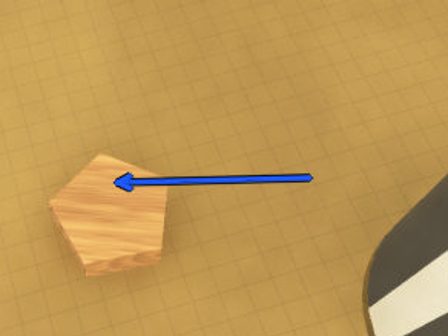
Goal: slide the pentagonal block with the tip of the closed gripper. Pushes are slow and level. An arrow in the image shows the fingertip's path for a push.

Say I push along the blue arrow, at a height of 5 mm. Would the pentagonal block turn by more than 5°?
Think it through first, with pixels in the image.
The push goes from (309, 177) to (117, 182).
In the image, it goes mostly left.
The center of mass is at (113, 216).
The push's line passes above the center of mass.
Pushing left, above the center of mass, turns it counterclockwise.
Answer: Yes.
